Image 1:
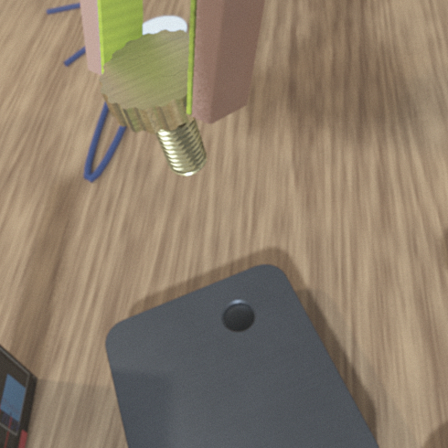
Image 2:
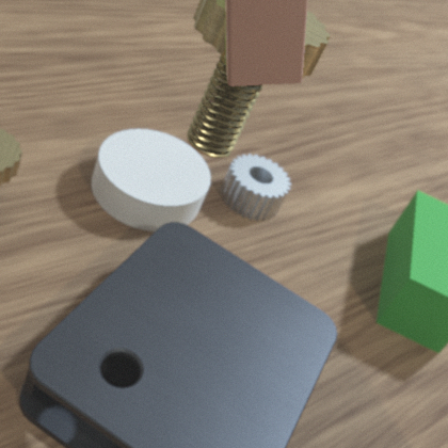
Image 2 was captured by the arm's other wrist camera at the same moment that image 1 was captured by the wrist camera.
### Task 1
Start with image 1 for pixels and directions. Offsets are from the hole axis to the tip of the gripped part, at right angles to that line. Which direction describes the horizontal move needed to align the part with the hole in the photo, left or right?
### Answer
Left

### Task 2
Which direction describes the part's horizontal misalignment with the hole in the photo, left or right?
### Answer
Right

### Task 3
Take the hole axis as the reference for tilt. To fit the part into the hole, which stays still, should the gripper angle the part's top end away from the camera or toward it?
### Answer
Angle the top end 4 degrees away from the camera.
